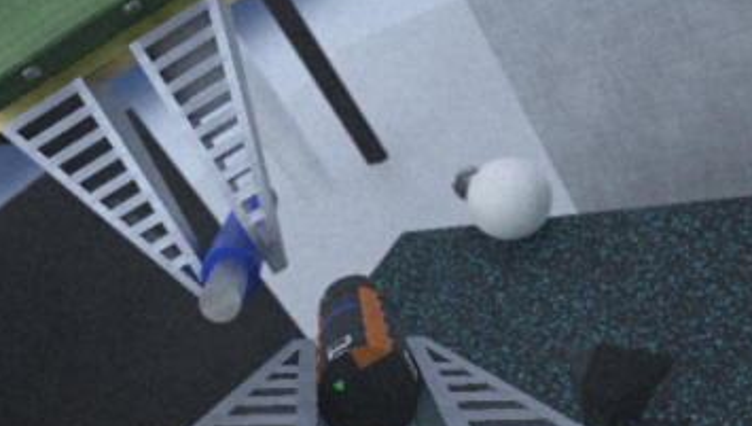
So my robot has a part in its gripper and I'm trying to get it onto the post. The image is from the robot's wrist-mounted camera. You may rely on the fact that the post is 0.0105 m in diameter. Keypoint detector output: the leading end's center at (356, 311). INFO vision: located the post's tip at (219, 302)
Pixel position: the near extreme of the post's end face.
(221, 283)
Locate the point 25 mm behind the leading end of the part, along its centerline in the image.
(360, 341)
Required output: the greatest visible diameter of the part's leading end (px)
76
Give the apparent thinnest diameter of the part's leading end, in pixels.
73
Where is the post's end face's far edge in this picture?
(218, 322)
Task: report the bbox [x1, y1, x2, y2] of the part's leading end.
[318, 274, 393, 348]
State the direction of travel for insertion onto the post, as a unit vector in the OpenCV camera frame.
[-0.02, -0.20, 0.98]
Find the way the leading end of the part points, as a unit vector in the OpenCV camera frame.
[0.02, -0.10, 0.99]
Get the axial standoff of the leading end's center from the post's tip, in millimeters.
3.8
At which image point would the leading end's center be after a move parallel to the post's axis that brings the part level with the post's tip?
(355, 306)
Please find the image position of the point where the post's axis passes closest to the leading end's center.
(218, 307)
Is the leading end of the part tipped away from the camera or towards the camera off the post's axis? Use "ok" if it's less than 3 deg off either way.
away
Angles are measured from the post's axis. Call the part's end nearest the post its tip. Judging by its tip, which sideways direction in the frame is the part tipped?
Right
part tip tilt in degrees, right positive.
3
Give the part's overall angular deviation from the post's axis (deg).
6
